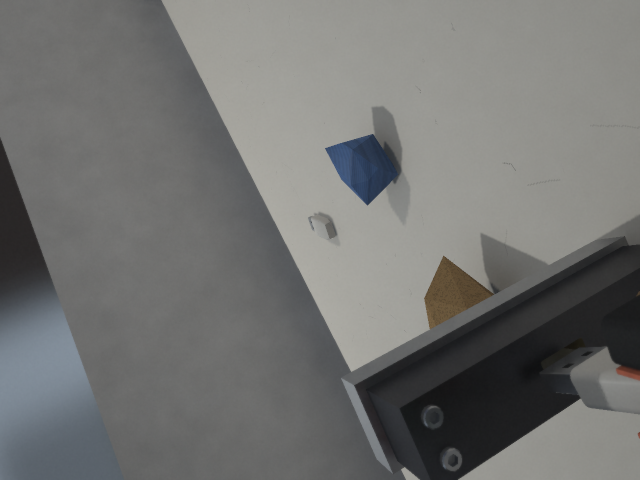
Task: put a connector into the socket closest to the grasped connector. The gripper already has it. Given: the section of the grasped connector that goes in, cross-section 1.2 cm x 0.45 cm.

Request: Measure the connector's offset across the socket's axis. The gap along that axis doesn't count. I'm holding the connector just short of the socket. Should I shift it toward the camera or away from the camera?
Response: I should shift it away from the camera.

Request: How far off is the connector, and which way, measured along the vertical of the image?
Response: 2.1 mm toward the bottom

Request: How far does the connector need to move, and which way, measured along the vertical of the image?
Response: 2.1 mm toward the top

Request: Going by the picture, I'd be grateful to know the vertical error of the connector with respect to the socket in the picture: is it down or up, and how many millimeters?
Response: Down, 2.1 mm

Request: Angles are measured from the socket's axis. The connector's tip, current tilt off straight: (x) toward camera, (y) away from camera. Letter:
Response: y

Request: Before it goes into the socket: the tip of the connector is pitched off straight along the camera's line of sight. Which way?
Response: Away from the lens

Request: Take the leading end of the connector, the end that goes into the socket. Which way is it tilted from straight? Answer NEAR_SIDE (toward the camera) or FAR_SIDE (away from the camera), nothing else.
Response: FAR_SIDE

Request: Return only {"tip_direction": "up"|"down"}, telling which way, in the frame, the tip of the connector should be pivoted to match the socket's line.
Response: {"tip_direction": "up"}
